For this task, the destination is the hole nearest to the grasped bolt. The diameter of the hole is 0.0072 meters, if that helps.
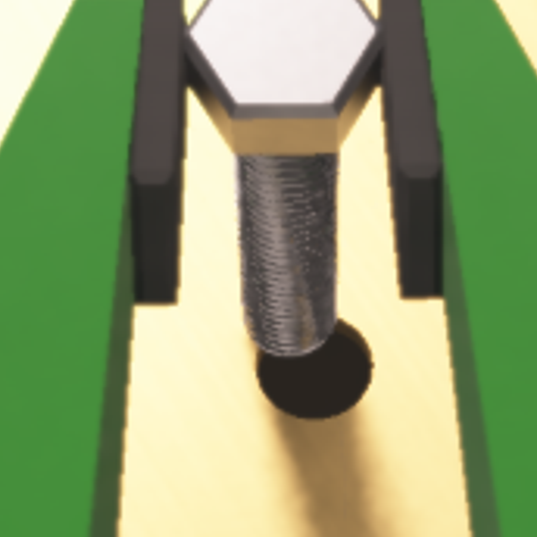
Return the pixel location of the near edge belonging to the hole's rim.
[315, 419]
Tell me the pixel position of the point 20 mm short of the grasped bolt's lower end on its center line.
[286, 169]
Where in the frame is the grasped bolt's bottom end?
[289, 314]
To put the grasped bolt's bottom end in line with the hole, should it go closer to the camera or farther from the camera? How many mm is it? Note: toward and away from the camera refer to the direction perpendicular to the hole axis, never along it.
3 mm closer
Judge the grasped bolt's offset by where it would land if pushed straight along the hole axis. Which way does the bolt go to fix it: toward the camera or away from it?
Toward the camera, 3 mm.
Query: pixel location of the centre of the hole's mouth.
[314, 365]
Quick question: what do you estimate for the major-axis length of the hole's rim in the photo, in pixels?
119
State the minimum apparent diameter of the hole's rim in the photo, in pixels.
106
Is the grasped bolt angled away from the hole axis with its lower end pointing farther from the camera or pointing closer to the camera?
Farther
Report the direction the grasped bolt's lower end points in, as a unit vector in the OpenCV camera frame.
[0.00, 0.49, 0.87]
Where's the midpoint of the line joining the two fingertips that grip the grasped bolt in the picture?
[283, 39]
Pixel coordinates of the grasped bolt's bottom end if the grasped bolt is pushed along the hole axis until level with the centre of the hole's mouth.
[289, 316]
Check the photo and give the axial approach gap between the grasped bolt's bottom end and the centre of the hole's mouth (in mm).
0
